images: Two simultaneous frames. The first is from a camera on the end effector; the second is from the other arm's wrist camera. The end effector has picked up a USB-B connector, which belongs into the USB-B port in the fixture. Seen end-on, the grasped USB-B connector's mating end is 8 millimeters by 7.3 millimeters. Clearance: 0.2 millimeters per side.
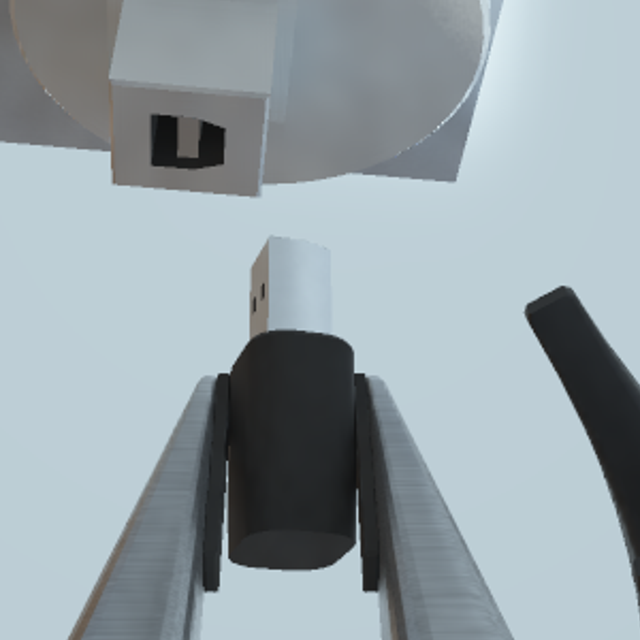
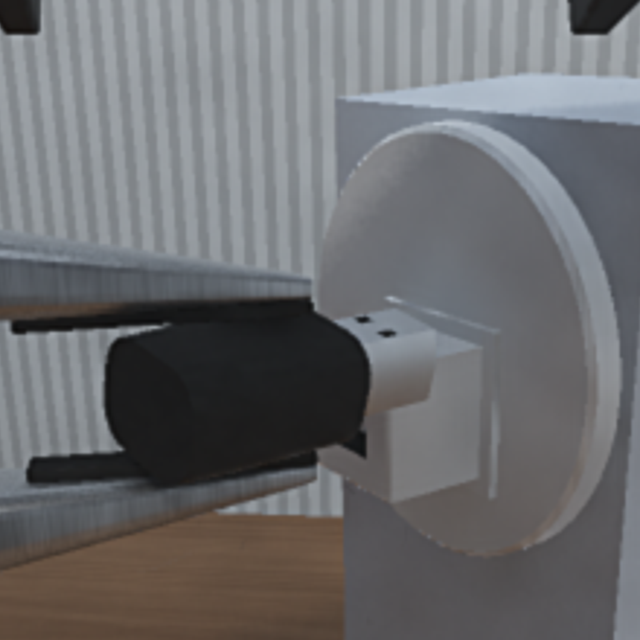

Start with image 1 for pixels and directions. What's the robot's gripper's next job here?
Swing the USB-B connector's back end 4° to the left and 8° nearer to the camera, pivoting on its tip. Roll it 12° anticlockwise, as seen from its back end. Move the USB-B connector 12.2 mm to the left and 15.0 mm nearer to the camera. Then push it straight in.
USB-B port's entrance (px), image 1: x=187, y=143
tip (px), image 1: x=291, y=254
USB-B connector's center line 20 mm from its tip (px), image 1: x=291, y=429
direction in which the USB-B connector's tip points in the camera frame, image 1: [0.00, -0.84, 0.54]
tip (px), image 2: x=409, y=351
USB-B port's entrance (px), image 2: x=345, y=418
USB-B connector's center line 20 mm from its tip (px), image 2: x=256, y=385
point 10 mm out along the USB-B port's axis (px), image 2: x=271, y=436
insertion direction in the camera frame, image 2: [0.89, -0.24, 0.39]
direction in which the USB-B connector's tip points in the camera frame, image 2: [0.82, -0.23, 0.53]
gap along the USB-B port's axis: 2.1 mm
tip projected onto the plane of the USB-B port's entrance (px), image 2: x=426, y=347
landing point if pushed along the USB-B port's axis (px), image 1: x=292, y=239
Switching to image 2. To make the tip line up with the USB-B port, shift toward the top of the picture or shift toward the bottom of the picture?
down
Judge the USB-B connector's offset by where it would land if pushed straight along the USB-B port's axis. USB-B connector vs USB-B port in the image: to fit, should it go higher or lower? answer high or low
low
